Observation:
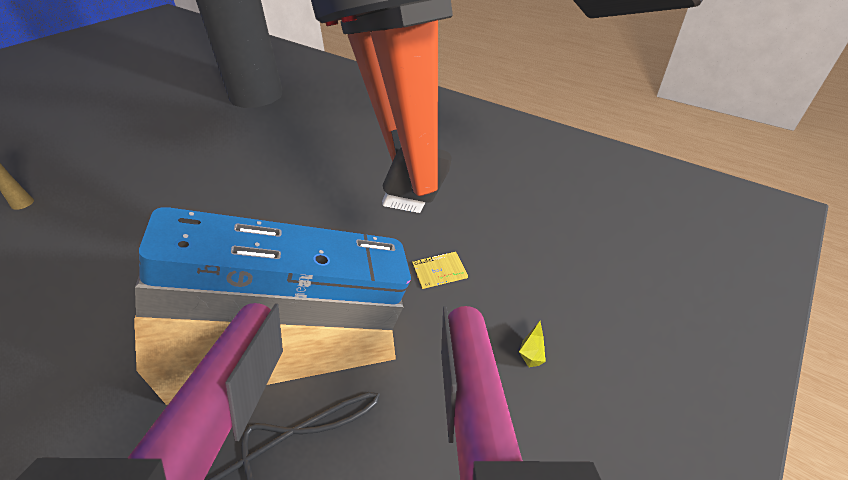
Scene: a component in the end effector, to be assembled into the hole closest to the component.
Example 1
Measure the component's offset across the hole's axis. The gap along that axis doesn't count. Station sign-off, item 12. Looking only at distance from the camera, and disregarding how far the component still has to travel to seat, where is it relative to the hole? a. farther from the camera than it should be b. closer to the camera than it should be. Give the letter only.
b
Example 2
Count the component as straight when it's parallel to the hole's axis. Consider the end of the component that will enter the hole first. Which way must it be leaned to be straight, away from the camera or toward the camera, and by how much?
Toward the camera, 3°
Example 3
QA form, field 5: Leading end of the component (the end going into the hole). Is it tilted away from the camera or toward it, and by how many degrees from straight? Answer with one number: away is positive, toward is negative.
3°
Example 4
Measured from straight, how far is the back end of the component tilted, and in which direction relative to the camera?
3°, toward the camera
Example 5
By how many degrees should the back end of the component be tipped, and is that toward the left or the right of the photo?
3°, toward the left.
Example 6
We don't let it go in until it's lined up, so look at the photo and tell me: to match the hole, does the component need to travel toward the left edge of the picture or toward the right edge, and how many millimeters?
Toward the left edge, 4.4 mm
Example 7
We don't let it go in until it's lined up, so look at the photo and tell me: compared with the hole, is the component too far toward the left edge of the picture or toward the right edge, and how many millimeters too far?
Toward the right edge, 4.4 mm
